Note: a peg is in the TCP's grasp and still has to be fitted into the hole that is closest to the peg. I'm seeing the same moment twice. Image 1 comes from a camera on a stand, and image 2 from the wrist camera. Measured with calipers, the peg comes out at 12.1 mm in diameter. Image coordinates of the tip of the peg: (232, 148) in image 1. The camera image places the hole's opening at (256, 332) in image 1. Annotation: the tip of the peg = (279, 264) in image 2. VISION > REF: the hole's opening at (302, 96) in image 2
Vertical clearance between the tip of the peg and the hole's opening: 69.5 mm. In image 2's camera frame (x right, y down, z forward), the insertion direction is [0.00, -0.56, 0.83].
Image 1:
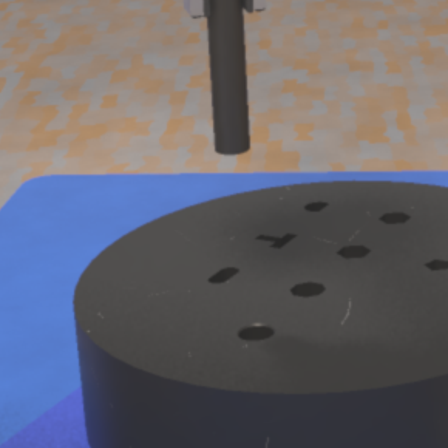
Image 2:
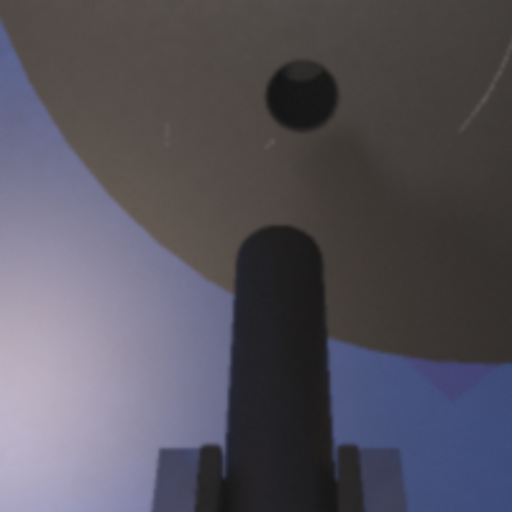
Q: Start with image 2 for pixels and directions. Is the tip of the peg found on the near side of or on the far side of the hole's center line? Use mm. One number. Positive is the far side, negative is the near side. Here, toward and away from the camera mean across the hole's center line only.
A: -0.3

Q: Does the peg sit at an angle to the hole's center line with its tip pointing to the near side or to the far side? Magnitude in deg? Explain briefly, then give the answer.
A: Tip at (279, 264)
50 mm back along its center line: (279, 489)
If it were straight, that would be at (278, 474)
The difference has a component of 15.0 px to the far side
At about 7.61 px/mm, that's 15.0 / 7.61 = 2.0 mm
Its tail end leans asin(2.0 / 50) = 2° that way, so its tip points to the near side
Final answer: 2 degrees to the near side
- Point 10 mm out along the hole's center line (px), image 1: (254, 306)
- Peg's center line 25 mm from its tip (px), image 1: (228, 79)
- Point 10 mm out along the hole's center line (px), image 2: (303, 115)
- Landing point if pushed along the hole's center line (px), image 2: (280, 95)
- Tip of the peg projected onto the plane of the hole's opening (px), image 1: (244, 333)

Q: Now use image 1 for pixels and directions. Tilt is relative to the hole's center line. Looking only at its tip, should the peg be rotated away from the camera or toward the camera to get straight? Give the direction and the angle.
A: Toward the camera, 2°

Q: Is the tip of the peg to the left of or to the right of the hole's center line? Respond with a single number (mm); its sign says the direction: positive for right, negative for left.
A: -4.0

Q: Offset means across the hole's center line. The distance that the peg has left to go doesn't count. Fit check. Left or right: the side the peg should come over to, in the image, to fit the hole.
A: Right
